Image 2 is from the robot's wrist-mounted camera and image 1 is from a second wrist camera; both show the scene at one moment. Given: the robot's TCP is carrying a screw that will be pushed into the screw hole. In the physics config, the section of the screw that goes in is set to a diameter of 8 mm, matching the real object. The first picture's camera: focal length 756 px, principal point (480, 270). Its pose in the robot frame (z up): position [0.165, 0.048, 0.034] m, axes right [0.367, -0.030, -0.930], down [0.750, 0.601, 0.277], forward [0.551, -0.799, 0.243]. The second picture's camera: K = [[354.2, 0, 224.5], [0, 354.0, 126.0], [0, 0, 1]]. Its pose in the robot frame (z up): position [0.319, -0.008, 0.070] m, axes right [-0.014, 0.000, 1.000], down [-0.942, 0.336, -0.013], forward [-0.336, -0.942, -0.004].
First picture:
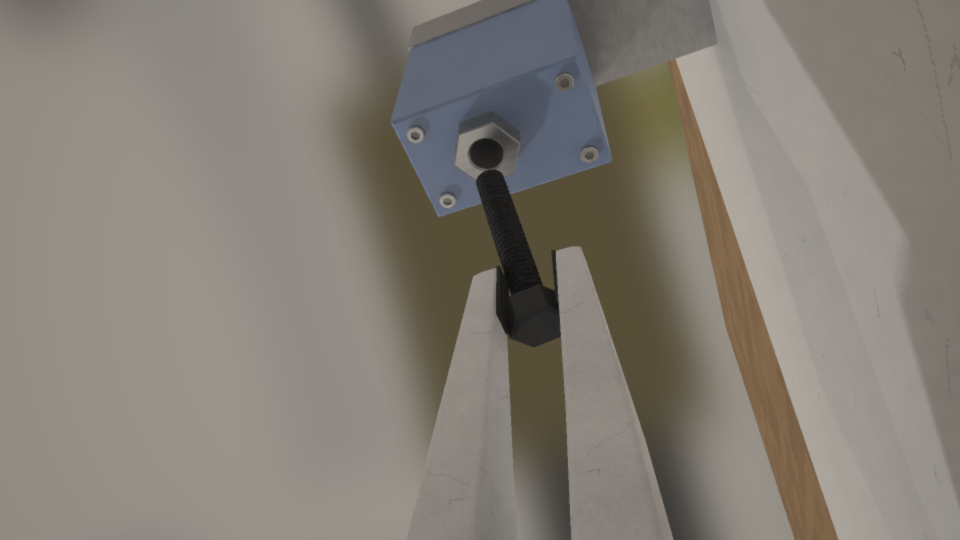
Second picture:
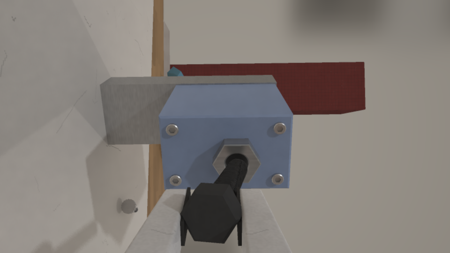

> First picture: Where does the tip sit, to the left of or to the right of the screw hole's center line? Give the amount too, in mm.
1.1 mm right
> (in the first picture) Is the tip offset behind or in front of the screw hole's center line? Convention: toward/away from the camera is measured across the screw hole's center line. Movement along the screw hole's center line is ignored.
Behind
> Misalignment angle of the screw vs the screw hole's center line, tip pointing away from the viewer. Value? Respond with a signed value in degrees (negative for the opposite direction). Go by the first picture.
-9
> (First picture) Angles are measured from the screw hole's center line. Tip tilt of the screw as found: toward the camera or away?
As found, the tip is tilted 9° toward the camera.
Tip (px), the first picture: (489, 180)
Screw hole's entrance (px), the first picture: (486, 154)
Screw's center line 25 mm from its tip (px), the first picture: (511, 244)
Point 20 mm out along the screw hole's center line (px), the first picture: (484, 192)
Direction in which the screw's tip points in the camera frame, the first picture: [-0.21, -0.71, 0.67]
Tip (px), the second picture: (237, 168)
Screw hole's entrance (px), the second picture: (236, 164)
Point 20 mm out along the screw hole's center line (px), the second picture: (238, 189)
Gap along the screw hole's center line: 9.3 mm
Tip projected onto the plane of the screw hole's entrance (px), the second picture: (236, 158)
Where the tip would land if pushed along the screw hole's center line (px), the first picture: (490, 163)
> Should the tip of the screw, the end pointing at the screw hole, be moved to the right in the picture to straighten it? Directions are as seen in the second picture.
No
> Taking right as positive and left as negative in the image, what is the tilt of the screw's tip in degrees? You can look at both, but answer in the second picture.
8°
